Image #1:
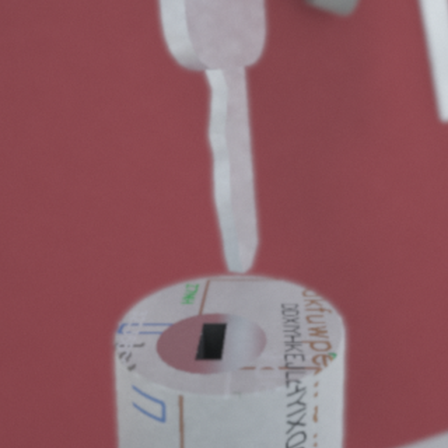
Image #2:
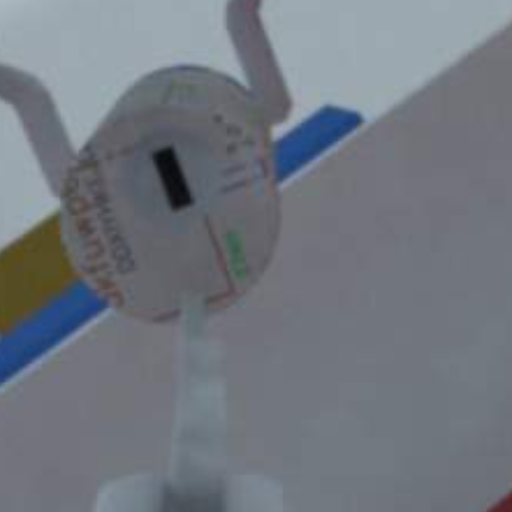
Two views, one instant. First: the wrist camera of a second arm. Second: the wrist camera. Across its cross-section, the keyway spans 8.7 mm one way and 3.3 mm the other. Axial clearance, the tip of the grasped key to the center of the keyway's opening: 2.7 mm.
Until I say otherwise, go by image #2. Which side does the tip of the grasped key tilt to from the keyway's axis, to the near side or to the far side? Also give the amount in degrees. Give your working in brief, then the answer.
Tip at [192, 301]
30 mm back along its center line: [191, 423]
If it were straight, that would be at [171, 431]
The difference has a component of 11.6 px to the near side
At about 9.87 px/mm, that's 11.6 / 9.87 = 1.2 mm
Its rear end leans asin(1.2 / 30) = 2° that way, so its tip points to the far side
Answer: Far side, 2°

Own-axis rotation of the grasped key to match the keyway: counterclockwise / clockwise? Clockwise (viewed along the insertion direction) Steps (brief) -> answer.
Across its tip, its midline runs from [182, 300] to [202, 301]
Matched to the keyway, that would run from [183, 304] to [201, 297]
So it's rolled about 26° clockwise
Answer: Counterclockwise

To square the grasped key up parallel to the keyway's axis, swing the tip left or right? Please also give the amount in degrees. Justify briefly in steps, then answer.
Tip at [192, 301]
30 mm back along its center line: [191, 423]
If it were straight, that would be at [171, 431]
The difference has a component of 17.2 px right
At about 9.92 px/mm, that's 17.2 / 9.92 = 1.7 mm
Its rear end leans asin(1.7 / 30) = 3° that way, so its tip points left
Answer: Right, 3°

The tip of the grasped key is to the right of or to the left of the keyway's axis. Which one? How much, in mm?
Right, 6.3 mm

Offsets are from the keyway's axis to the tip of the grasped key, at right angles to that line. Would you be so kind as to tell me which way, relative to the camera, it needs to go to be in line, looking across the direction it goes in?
Toward the camera

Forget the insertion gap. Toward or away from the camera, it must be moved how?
Toward the camera
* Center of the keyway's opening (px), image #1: [211, 340]
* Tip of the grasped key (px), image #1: [240, 269]
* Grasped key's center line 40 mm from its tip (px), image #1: [219, 9]
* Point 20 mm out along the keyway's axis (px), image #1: [209, 188]
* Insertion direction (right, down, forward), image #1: [0.00, 0.99, 0.15]
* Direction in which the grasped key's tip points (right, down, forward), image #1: [0.07, 0.99, 0.15]
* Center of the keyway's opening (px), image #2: [172, 178]
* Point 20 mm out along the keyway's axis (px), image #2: [156, 229]
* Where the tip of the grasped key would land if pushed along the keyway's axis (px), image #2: [193, 292]
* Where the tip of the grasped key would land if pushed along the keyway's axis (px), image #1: [240, 285]

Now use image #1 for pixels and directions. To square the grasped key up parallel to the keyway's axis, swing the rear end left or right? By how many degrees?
Right, 4°

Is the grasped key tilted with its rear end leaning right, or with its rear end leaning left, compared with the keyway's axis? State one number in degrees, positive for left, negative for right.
4

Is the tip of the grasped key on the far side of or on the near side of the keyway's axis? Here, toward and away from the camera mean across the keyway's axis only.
Far side

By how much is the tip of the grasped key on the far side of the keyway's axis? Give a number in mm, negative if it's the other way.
15.6
